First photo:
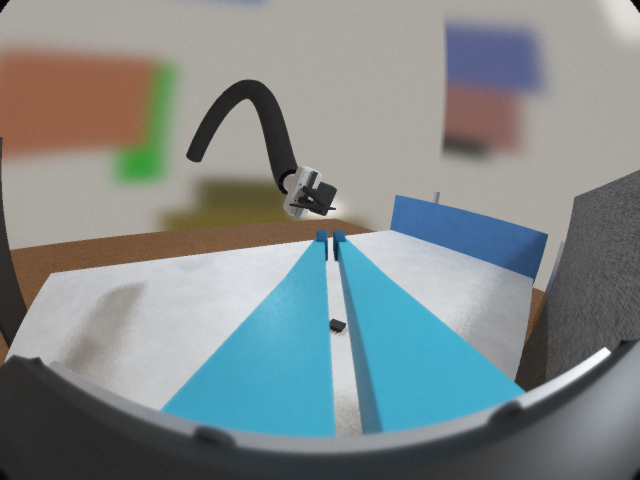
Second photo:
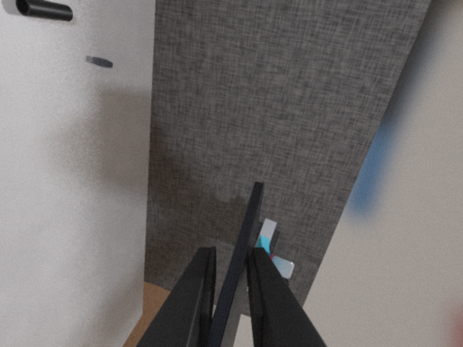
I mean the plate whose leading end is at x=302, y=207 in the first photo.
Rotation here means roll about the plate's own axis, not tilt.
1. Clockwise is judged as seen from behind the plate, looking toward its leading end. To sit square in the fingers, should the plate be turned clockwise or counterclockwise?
counterclockwise
